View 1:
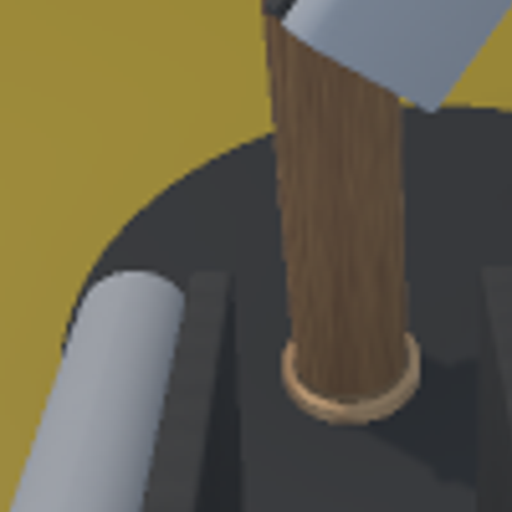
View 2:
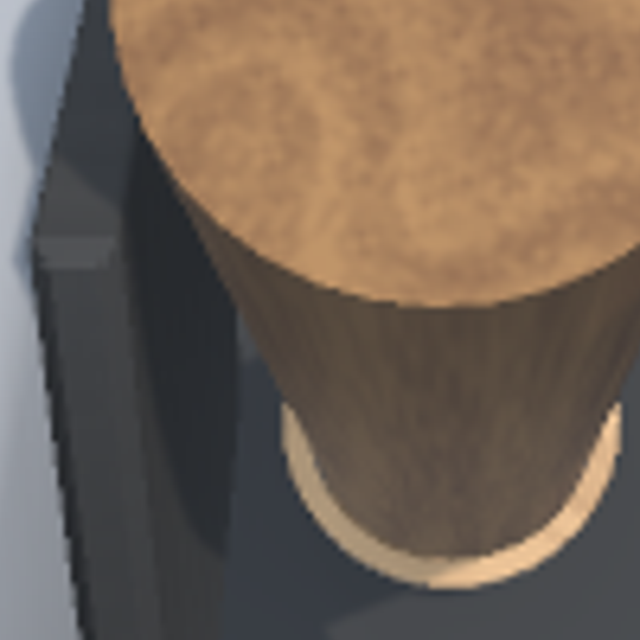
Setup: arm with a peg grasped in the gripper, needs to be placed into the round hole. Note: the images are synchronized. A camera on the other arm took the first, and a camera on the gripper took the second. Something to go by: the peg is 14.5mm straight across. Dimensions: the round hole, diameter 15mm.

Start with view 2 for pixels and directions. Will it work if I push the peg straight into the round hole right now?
Yes. It's lined up and straight, so slide it straight in.
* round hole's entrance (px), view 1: x=351, y=359
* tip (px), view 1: x=350, y=352
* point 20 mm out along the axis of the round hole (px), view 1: x=343, y=244
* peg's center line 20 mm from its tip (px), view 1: x=343, y=237
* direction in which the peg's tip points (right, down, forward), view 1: [0.03, 0.77, 0.64]
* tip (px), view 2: x=454, y=419
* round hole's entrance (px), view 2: x=451, y=420
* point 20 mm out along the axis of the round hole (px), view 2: x=449, y=366
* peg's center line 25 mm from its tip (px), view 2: x=452, y=350
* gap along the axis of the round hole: 1.1 mm
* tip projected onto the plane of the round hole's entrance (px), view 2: x=454, y=422
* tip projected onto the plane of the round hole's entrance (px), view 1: x=351, y=358
